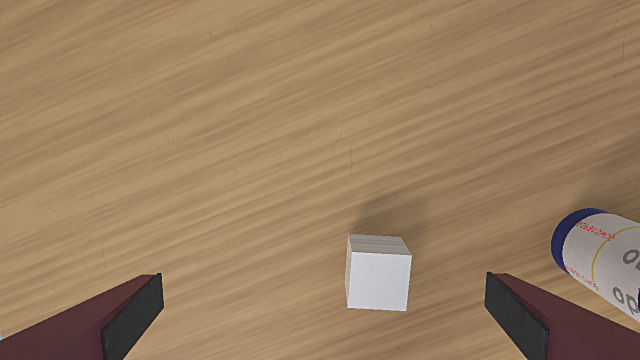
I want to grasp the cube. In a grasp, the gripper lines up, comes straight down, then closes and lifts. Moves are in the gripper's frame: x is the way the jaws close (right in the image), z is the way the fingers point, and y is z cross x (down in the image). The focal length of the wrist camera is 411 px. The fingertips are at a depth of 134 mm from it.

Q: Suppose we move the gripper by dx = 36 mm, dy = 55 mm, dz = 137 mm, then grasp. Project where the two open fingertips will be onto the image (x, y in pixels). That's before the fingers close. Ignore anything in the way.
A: [299, 277] and [454, 276]

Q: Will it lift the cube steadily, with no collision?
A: Yes.

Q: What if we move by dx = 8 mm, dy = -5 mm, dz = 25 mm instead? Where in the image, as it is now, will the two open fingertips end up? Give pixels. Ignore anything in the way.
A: [209, 248] and [482, 247]

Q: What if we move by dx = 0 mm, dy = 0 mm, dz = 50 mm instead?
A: [205, 241] and [441, 240]
